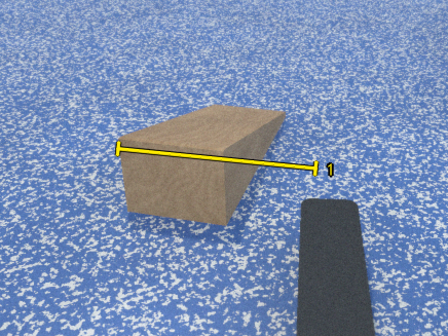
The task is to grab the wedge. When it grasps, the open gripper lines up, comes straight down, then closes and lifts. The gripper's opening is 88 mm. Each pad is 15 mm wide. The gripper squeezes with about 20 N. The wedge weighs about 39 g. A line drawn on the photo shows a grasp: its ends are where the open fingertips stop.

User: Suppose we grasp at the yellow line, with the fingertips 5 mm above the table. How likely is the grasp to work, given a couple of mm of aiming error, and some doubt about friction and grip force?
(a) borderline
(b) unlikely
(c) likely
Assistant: c
